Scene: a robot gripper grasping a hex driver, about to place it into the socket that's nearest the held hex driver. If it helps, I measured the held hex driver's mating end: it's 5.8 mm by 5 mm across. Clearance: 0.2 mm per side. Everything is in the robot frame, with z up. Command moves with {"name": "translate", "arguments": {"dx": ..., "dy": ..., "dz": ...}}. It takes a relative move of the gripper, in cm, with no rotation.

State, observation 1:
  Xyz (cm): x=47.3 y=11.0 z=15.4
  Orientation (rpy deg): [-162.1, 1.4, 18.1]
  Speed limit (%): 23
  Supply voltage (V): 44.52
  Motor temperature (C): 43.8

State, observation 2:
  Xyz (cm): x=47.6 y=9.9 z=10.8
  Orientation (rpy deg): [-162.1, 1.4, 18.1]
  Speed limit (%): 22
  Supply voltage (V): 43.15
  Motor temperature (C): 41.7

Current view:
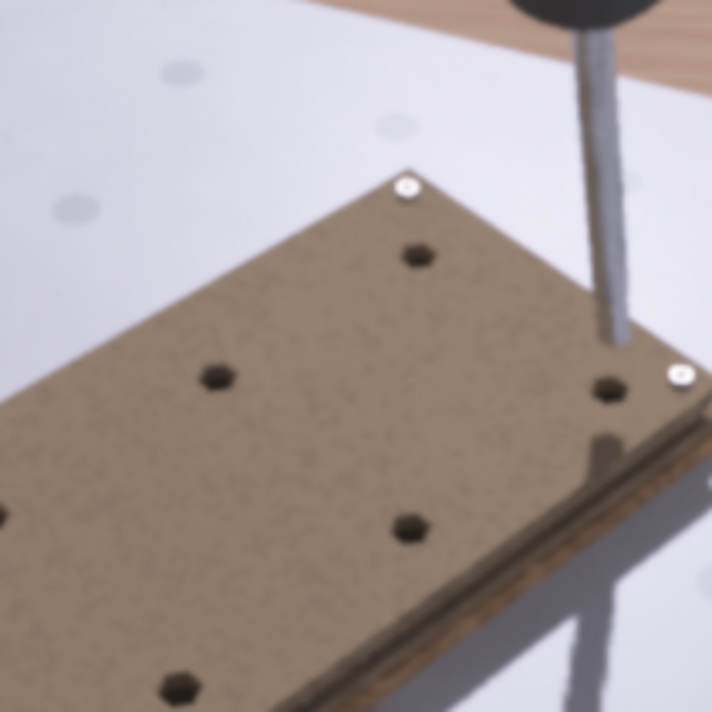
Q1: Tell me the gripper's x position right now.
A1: 47.6
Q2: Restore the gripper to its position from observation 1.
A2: {"name": "translate", "arguments": {"dx": -0.3, "dy": 1.1, "dz": 4.6}}
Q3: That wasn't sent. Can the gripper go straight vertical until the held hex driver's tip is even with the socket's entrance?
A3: {"name": "translate", "arguments": {"dx": 0.0, "dy": 0.0, "dz": -1.1}}
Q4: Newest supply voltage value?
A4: 43.15 V
